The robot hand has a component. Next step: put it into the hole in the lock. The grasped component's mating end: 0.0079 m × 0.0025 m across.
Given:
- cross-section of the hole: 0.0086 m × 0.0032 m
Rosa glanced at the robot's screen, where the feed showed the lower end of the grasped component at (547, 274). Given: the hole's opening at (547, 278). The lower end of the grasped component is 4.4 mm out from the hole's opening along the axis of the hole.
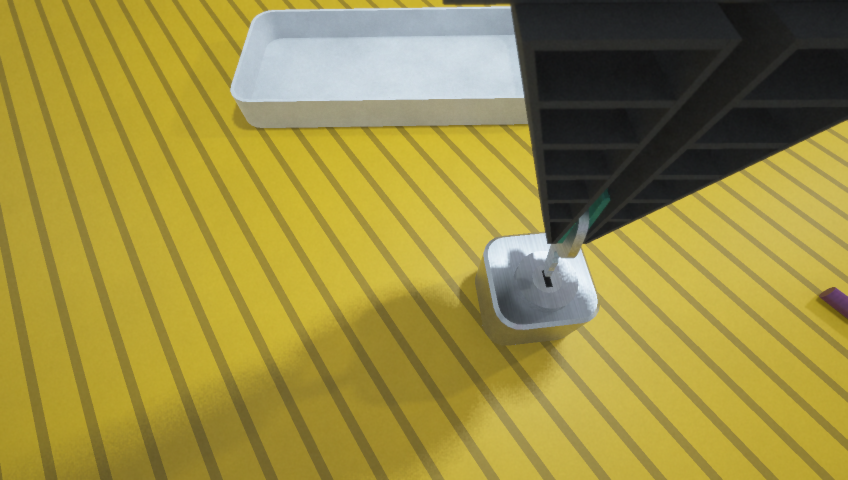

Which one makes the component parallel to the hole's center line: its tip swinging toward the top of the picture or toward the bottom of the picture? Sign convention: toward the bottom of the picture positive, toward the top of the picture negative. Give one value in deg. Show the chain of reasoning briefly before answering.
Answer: Tip at (547, 274)
10 mm back along its center line: (552, 259)
If it were straight, that would be at (554, 266)
The difference has a component of 7.3 px toward the top of the picture
At about 2.15 px/mm, that's 7.3 / 2.15 = 3.4 mm
Its top leans asin(3.4 / 10) = 20° that way, so its tip points toward the bottom of the picture
=> -20
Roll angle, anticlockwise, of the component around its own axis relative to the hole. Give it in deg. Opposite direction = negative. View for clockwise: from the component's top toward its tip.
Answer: -7
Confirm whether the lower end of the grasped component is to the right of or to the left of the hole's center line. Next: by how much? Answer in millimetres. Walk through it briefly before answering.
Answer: Tip at (547, 274), hole at (547, 278)
Gap along the axis ≈ 4.4 mm
Pushed straight in, it lands at (544, 278)
Its miss has a component of 2.3 px to the left
Scale that way ≈ 2.15 px/mm
Offset = 2.3 / 2.15 = 1.1 mm
=> left, 1.1 mm
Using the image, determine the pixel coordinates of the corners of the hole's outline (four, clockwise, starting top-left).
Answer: (541, 270), (548, 269), (553, 286), (546, 287)
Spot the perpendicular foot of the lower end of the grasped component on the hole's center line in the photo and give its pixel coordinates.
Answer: (550, 275)
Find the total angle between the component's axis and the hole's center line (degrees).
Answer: 20 degrees
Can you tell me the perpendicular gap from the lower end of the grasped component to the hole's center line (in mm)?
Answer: 1.1 mm
